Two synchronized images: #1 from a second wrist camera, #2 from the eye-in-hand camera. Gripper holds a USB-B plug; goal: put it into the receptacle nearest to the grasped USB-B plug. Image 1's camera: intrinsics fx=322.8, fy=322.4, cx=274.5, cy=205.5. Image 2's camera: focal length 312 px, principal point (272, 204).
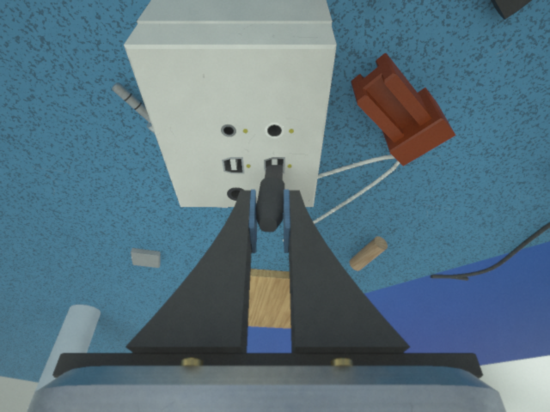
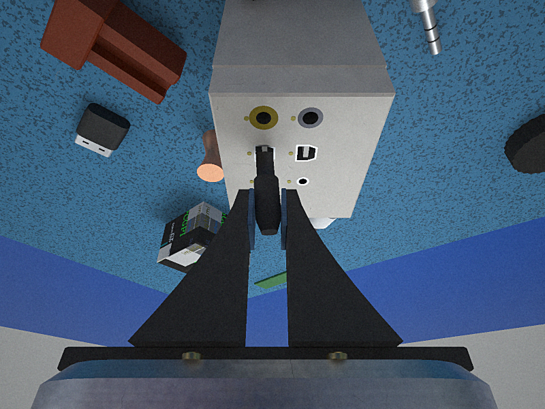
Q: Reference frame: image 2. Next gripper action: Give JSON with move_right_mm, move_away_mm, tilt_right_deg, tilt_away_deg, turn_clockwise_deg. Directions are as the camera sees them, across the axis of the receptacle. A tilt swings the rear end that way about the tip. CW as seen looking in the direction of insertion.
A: {"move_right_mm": 0.1, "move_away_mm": 1.1, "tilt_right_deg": -4, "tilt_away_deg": -11, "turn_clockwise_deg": 0}
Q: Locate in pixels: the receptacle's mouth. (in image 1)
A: (274, 165)
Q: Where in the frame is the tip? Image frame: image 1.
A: (274, 172)
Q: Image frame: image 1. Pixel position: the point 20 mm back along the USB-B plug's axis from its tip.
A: (271, 200)
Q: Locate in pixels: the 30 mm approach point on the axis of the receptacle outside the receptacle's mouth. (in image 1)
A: (274, 219)
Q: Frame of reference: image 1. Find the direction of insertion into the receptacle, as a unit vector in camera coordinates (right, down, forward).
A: [0.00, -0.77, 0.64]
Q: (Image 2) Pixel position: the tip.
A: (264, 156)
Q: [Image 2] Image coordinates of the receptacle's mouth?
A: (264, 153)
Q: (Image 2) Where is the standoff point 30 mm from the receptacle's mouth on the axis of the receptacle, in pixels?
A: (263, 209)
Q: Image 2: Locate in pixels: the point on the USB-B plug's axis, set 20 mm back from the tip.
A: (267, 198)
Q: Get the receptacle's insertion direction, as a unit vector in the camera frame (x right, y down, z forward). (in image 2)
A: [0.00, -0.81, 0.59]
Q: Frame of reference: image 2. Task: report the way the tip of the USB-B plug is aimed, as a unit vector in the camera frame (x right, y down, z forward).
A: [-0.07, -0.90, 0.42]
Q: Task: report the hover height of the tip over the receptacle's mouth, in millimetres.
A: 3.0
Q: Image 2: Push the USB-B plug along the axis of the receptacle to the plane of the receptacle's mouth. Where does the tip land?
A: (264, 151)
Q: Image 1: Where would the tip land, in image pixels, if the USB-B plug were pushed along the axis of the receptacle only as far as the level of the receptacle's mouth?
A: (274, 167)
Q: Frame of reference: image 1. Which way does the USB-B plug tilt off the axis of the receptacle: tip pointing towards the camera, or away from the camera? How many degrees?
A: 11.3° away
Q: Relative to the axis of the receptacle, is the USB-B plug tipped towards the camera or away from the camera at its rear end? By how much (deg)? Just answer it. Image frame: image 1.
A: 11.3° towards
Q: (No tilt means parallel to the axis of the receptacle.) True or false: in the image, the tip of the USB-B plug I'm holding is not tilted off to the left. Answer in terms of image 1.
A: True
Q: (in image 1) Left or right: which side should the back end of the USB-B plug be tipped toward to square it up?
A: Right
